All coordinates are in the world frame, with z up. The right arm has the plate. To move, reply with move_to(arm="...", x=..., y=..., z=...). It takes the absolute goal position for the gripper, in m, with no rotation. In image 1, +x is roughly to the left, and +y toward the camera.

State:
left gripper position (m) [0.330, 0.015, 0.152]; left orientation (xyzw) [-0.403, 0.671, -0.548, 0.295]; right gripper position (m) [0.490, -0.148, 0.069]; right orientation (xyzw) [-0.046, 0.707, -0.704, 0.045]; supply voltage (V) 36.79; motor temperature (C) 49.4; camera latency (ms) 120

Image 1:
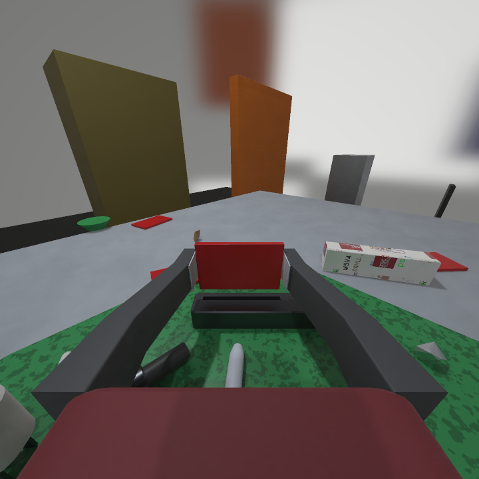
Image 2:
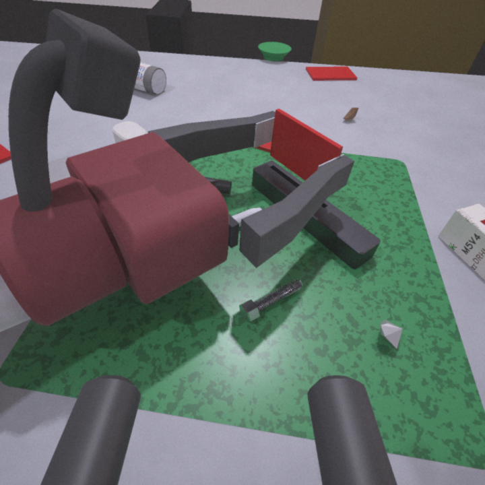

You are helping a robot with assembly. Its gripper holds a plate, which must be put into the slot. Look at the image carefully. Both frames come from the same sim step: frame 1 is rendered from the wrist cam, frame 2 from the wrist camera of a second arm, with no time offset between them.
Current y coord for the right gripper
-0.148
